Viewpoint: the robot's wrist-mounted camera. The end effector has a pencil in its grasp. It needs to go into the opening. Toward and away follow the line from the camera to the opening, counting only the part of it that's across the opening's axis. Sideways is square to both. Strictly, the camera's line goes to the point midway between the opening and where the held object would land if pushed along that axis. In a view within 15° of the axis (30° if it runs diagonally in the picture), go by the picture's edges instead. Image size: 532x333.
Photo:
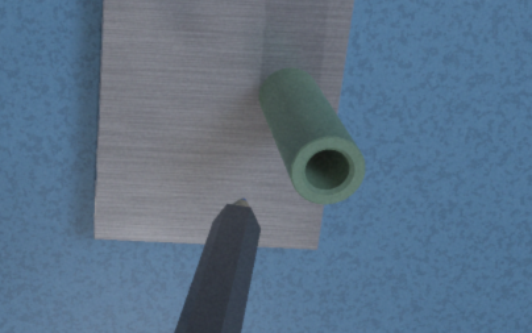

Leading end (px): (243, 199)
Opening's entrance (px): (328, 171)
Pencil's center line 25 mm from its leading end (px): (231, 243)
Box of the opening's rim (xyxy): [305, 151, 350, 191]
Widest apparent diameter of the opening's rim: 45 px
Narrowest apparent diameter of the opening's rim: 40 px
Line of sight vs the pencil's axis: 22°
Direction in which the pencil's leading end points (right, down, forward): [0.22, -0.22, 0.95]
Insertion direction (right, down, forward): [0.00, -0.33, 0.95]
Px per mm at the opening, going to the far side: 3.6
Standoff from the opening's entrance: 10.5 mm
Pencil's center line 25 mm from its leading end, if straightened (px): (258, 256)
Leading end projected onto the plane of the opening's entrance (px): (238, 180)
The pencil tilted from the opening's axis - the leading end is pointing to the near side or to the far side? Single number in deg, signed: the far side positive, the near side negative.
+11
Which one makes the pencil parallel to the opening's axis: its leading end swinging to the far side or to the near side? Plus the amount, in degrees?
11° to the near side
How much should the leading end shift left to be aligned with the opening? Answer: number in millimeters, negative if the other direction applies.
-21.6
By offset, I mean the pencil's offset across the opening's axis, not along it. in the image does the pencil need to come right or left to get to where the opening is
right
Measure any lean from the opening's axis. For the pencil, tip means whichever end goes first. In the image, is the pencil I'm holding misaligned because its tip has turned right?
Yes
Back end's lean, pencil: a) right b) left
b
